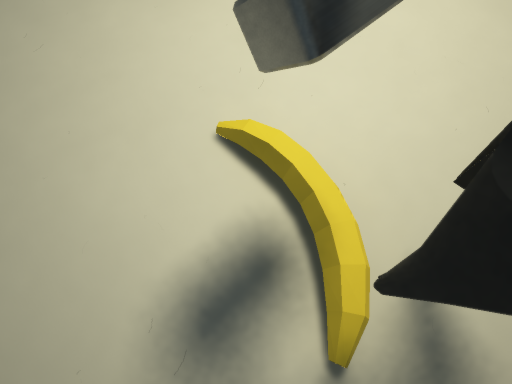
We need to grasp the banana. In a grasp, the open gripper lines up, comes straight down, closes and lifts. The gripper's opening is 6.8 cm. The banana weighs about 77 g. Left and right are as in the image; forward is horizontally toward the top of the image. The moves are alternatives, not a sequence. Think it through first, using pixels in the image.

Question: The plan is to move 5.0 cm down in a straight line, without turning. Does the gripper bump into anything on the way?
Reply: Path of the gripper's tip: (424, 229) to (381, 256)
Height above the table: 5.3 cm to 0.4 cm
After 3.1 cm, a finger hits the banana at (355, 287).
Answer: Yes

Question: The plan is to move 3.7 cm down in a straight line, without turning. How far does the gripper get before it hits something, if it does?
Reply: Path of the gripper's tip: (424, 229) to (390, 250)
Height above the table: 5.3 cm to 1.6 cm
After 3.1 cm, a finger hits the banana at (355, 287).
Answer: About 3.1 cm

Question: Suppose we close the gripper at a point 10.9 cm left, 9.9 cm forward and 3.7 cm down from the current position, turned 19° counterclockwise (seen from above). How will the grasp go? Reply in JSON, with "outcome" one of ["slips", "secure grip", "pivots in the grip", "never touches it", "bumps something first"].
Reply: Open fingertips: (193, 153) and (238, 91)
Their height above the table: 1.6 cm
Way in: clear.
Between the pads: nothing. They close 0.5 cm short of it.
Answer: {"outcome": "never touches it"}

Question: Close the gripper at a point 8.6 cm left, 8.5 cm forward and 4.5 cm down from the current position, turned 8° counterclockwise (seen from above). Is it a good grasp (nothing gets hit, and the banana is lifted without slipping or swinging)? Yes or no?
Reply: Open fingertips: (218, 172) and (274, 114)
Their height above the table: 0.8 cm
Way in: clear.
The fingers overlap it by 1.3 cm from their tips.
Width at the pads: 2.4 cm
Once gripped, the pads press on it about 5° from head-on.
Weight: about 77 g
Center of mass: (307, 201), 6.6 cm horizontally from the middle of where it's gripped
The pads can hold that.
Answer: Yes

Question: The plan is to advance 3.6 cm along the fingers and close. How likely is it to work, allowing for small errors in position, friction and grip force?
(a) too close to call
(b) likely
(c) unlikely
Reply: Open fingertips: (357, 292) and (421, 213)
Their height above the table: 1.7 cm
Way in: a finger hits the banana at (355, 287).
Answer: c

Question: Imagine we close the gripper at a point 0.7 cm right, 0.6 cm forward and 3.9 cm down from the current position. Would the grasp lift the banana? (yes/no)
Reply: Open fingertips: (365, 282) and (426, 206)
Their height above the table: 1.4 cm
Way in: a finger hits the banana at (365, 277).
Answer: no

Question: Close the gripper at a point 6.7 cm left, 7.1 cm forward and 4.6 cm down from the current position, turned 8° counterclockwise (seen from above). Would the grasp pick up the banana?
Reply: Open fingertips: (245, 191) and (299, 130)
Their height above the table: 0.7 cm
Way in: clear.
The fingers overlap it by 1.8 cm from their tips.
Width at the pads: 2.8 cm
Once gripped, the pads press on it about 10° from head-on.
Weight: about 77 g
Center of mass: (307, 201), 4.5 cm horizontally from the middle of where it's gripped
The pads can hold that.
Answer: Yes
